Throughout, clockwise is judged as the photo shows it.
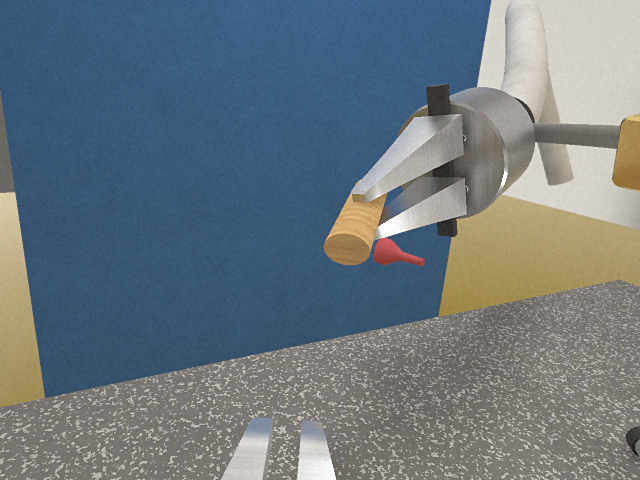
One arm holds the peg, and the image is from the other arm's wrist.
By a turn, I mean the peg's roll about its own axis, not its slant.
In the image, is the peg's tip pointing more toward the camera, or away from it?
toward

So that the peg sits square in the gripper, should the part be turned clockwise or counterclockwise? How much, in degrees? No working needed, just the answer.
counterclockwise, 12 deg
